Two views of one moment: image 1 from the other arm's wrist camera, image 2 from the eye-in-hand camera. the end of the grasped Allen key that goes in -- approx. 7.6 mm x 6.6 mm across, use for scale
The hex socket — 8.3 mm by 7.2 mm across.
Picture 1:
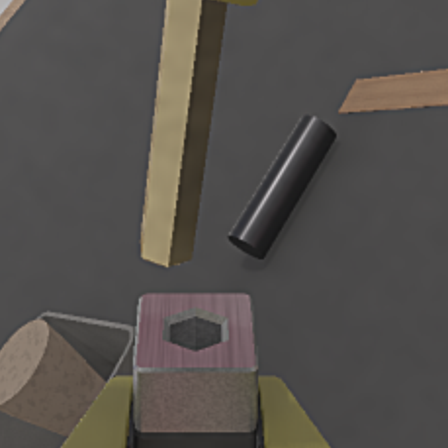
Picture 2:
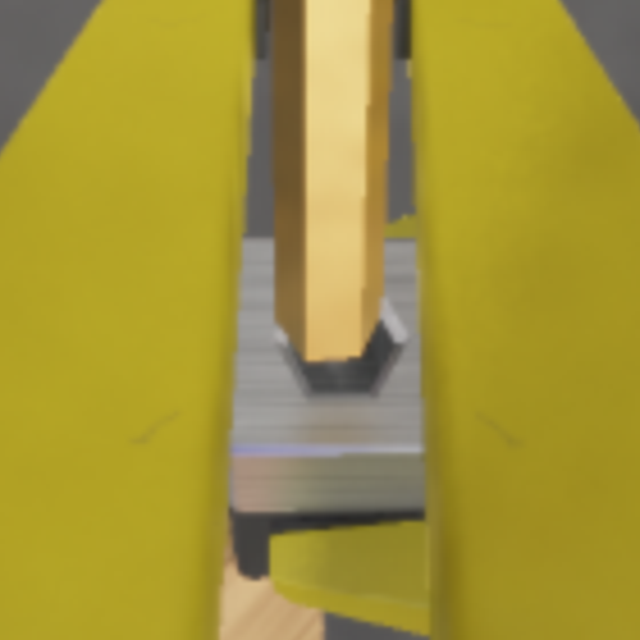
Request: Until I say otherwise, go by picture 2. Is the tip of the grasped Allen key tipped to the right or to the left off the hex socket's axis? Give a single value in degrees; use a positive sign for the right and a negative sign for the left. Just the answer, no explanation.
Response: -2

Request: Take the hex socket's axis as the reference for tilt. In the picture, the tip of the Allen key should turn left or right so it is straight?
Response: right

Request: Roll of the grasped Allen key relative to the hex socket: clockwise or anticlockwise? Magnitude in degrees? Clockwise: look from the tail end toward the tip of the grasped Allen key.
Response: Anticlockwise, 6°

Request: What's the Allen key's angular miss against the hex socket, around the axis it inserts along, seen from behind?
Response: 6 degrees counterclockwise

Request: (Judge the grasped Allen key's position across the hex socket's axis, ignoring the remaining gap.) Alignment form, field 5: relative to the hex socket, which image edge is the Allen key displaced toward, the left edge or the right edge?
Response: Left edge

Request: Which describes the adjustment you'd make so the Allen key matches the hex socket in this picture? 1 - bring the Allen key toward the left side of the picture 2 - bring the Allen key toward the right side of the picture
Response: 2

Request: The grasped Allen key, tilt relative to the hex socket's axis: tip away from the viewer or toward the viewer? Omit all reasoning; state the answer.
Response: Toward

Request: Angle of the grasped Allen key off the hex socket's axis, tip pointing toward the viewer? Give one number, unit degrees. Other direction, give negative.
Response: 7

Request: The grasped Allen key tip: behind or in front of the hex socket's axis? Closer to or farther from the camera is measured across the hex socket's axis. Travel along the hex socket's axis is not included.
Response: In front

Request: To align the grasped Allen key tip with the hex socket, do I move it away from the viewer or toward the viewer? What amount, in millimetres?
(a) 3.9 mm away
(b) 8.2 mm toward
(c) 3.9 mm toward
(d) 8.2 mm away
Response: a

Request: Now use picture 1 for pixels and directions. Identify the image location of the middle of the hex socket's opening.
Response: [195, 328]

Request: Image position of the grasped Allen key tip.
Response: [165, 253]

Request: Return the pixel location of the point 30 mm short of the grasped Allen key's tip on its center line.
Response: [192, 39]

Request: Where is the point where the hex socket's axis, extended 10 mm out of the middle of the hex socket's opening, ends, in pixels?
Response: [195, 265]

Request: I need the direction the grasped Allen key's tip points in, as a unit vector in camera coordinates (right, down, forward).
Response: [-0.12, 0.89, 0.43]

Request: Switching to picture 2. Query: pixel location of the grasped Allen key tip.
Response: [328, 319]

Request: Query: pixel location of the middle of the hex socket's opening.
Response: [341, 339]

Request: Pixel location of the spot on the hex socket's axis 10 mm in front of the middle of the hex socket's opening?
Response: [338, 273]

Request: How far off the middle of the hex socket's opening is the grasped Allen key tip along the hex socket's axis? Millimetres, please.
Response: 11.4 mm

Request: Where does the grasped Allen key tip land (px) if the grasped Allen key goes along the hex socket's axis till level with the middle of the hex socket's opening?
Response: [332, 392]

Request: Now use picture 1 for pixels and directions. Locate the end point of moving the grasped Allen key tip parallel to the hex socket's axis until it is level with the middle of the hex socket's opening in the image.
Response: [166, 325]
